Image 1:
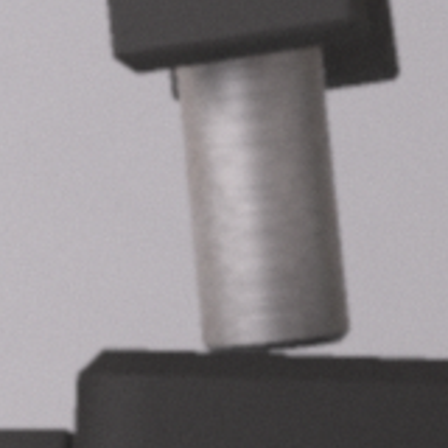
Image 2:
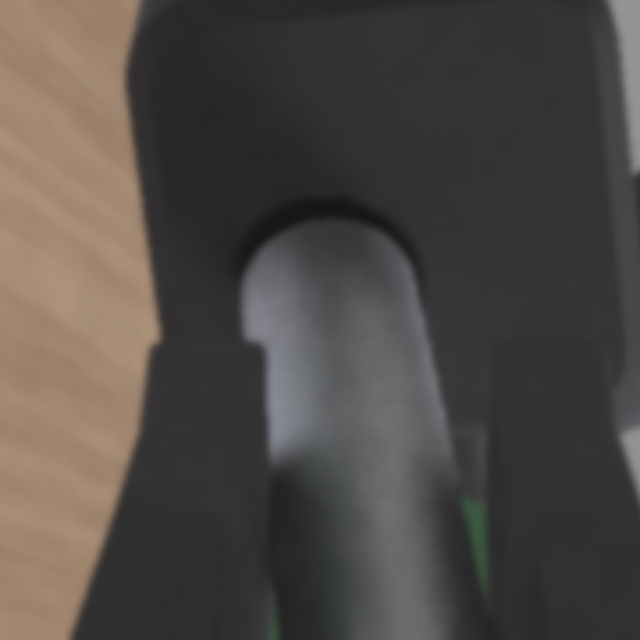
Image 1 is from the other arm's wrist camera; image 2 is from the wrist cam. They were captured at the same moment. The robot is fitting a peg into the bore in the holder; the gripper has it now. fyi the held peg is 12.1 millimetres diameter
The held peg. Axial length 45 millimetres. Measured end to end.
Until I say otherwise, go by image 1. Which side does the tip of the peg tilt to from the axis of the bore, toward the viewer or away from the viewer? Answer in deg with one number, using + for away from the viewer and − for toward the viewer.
+5
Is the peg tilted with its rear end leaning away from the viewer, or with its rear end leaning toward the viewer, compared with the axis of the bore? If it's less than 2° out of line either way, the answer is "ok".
Toward
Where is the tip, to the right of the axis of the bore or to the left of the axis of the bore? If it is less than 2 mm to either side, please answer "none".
none
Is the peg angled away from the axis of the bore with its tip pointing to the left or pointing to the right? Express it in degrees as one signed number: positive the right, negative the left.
+7
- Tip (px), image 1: [277, 347]
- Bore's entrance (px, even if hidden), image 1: [275, 358]
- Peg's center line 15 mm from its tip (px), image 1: [258, 161]
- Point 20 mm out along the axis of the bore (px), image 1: [282, 112]
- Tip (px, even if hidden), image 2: [327, 289]
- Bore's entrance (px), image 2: [326, 285]
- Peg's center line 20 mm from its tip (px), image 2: [356, 467]
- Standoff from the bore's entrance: 0.9 mm
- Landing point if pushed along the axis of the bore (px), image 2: [327, 283]
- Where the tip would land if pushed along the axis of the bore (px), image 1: [277, 358]
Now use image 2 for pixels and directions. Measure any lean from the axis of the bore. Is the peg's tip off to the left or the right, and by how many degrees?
The left, 6°
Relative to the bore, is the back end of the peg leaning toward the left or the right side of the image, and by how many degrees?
Toward the right side, 6 degrees
